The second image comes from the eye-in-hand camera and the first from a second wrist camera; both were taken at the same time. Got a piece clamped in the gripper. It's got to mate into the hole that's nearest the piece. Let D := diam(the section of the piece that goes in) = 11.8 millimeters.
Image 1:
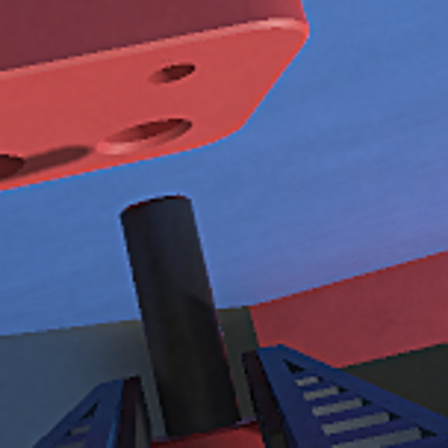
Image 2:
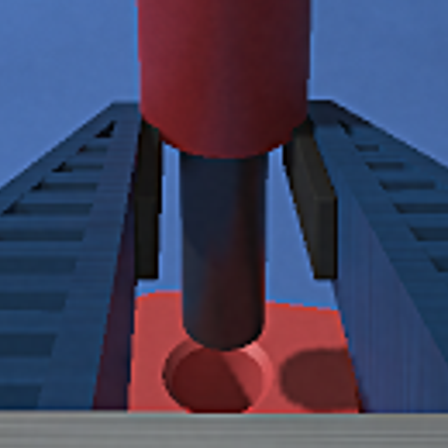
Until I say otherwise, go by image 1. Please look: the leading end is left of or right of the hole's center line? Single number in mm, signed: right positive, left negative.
-1
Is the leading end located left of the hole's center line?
Yes
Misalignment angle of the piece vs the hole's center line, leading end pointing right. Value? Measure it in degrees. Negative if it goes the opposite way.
2
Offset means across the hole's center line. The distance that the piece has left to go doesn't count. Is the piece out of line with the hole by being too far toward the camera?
Yes
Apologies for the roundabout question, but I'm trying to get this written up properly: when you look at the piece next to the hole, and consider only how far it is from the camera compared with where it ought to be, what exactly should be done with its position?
Move it farther from the camera
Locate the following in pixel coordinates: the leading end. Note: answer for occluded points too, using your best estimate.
[154, 204]
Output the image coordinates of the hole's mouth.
[144, 137]
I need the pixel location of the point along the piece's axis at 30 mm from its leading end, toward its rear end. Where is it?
[196, 392]
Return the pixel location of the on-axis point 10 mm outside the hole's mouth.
[159, 194]
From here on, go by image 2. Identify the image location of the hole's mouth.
[217, 373]
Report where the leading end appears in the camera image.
[223, 322]
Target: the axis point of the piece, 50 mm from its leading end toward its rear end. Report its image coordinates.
[223, 12]
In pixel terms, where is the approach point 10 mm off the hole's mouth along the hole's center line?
[215, 320]
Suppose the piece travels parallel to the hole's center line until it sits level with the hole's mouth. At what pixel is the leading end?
[225, 385]
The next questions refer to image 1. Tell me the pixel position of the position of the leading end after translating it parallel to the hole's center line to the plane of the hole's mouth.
[136, 135]
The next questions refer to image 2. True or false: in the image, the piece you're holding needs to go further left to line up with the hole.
True
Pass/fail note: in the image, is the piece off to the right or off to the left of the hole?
Off to the right
